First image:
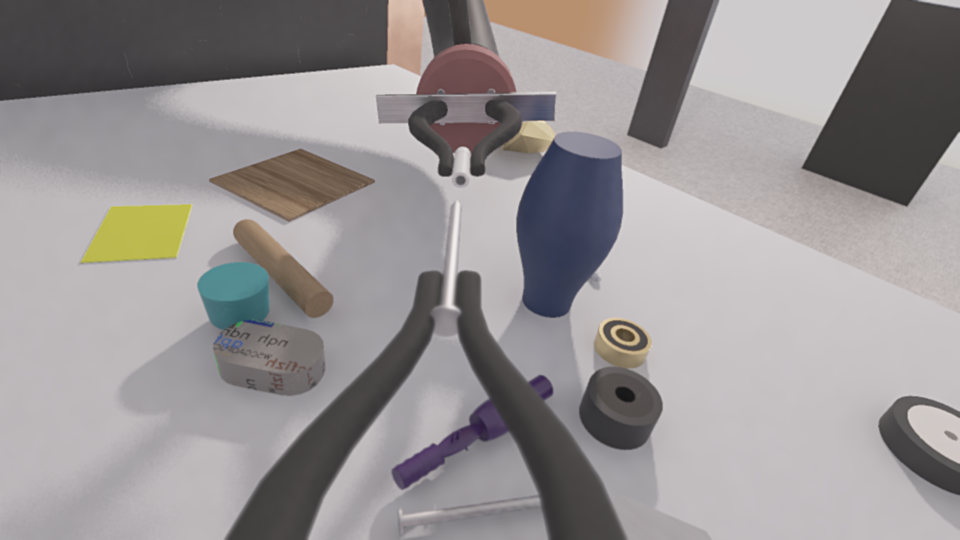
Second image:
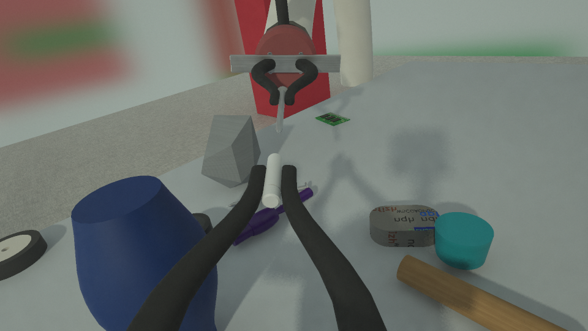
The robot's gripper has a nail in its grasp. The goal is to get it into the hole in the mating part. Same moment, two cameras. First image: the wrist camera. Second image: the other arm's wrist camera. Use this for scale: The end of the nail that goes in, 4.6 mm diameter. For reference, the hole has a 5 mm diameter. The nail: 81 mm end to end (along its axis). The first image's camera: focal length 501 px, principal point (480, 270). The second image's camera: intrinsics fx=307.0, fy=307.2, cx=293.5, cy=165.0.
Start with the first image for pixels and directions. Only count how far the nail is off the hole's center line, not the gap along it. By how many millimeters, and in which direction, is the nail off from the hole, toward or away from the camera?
2.0 mm toward the camera

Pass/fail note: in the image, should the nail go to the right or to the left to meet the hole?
To the right

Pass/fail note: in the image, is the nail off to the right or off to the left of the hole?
Off to the left

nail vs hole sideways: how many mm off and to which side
0.9 mm, left
